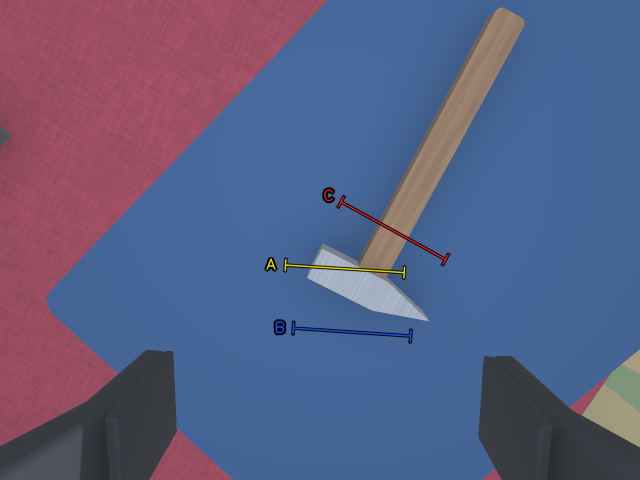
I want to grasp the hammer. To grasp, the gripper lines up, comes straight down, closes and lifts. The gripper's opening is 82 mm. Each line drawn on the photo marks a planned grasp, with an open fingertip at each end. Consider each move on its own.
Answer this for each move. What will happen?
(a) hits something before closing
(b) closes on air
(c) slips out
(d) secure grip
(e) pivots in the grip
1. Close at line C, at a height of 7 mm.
d
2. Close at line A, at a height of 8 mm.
d
